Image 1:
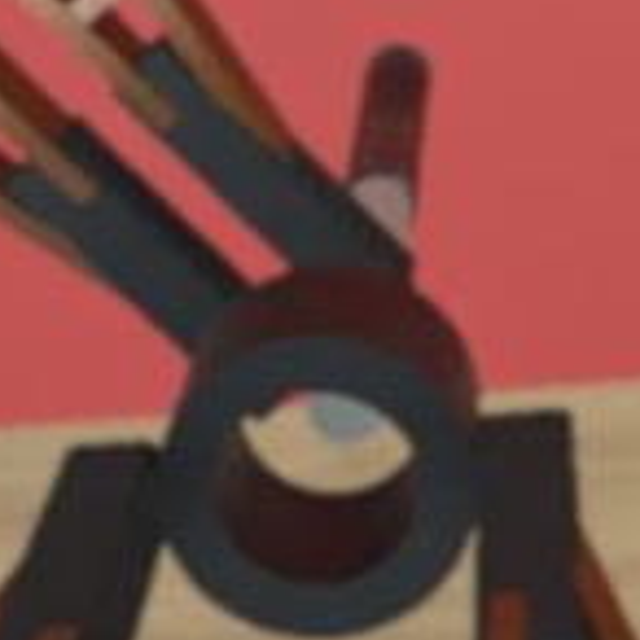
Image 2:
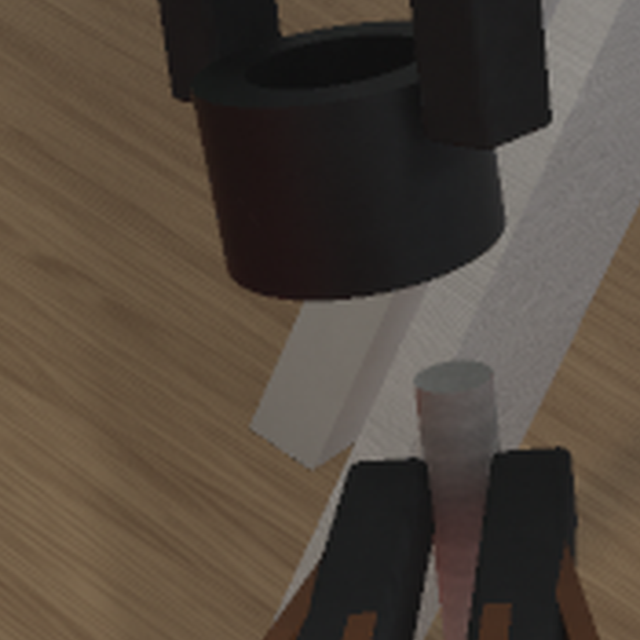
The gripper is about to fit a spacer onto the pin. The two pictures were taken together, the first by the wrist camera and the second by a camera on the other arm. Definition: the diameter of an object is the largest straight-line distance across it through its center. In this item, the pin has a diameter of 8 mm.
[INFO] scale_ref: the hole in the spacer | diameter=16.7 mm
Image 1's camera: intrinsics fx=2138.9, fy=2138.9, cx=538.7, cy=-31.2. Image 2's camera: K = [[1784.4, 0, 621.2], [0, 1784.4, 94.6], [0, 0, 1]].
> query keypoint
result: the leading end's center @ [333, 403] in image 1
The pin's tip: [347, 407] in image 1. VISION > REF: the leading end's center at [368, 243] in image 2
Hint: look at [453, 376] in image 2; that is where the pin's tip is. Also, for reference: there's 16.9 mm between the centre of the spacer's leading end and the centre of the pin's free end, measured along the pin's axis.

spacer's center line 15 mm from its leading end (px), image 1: [320, 474]
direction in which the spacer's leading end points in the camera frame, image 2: [0.12, 0.95, 0.30]
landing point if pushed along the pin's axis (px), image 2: [388, 407]
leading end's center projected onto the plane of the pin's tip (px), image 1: [346, 327]
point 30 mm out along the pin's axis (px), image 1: [323, 564]
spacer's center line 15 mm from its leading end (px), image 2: [342, 93]
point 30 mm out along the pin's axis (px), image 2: [421, 89]
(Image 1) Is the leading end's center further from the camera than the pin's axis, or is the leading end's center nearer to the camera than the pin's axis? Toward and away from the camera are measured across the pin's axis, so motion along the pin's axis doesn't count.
nearer
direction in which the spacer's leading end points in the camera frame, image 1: [-0.02, -0.19, 0.98]
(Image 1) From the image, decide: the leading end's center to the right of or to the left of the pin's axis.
left
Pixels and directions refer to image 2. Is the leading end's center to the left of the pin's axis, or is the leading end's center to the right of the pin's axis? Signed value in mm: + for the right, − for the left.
-6.7
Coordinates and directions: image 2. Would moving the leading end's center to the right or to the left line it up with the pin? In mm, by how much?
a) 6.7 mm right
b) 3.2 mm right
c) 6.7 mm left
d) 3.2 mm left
a
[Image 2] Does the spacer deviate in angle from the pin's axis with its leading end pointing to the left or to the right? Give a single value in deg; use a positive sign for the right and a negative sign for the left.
3
